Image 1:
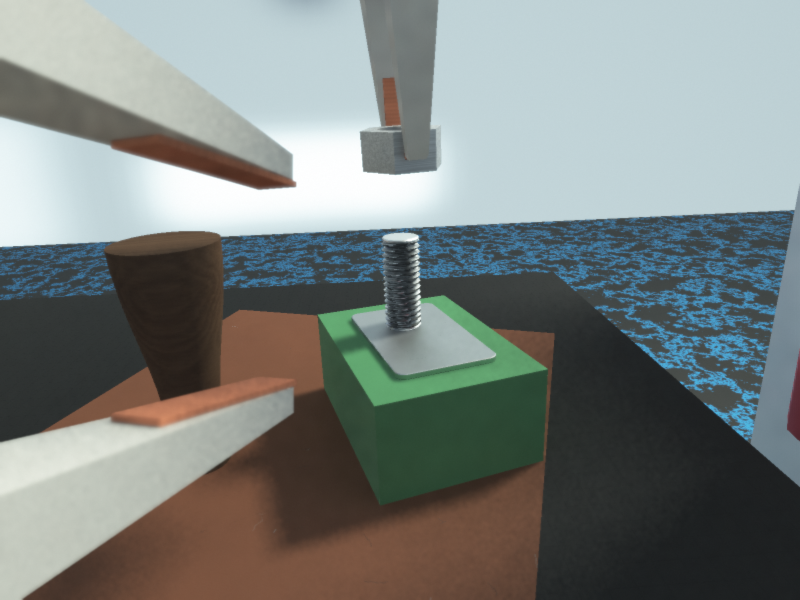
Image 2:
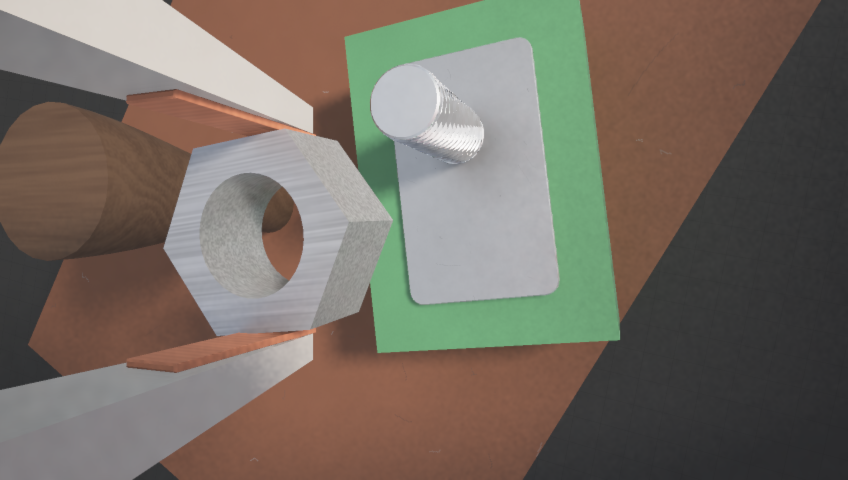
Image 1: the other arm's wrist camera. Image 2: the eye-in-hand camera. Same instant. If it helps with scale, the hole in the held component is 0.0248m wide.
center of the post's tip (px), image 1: x=400, y=236
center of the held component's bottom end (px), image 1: x=403, y=168
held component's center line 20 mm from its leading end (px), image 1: x=401, y=128
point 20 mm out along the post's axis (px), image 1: x=398, y=204
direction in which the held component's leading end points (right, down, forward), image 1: [0.05, 0.93, 0.36]
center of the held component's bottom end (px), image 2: x=306, y=232
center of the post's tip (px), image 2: x=403, y=101
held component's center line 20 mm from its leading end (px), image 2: x=250, y=235
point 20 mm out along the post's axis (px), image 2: x=376, y=84
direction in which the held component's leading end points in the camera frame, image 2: [0.35, -0.05, 0.94]
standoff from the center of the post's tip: 45.7 mm
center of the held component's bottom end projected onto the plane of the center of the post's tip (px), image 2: x=384, y=234
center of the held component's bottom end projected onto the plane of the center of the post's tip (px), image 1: x=405, y=252
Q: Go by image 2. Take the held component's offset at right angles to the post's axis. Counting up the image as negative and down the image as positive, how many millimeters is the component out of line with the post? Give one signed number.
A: +40.3 mm
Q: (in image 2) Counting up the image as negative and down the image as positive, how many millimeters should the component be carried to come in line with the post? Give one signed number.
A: -40.3 mm
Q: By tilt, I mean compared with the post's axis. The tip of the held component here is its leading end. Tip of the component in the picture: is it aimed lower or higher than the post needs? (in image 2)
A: higher
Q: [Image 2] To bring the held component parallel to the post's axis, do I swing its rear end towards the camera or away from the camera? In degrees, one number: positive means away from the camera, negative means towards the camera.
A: -0.4
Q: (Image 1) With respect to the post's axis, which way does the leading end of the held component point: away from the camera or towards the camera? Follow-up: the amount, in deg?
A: away, 3.0 degrees
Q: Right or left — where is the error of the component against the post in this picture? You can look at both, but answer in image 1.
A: Right
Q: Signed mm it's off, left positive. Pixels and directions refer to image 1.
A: -3.0 mm
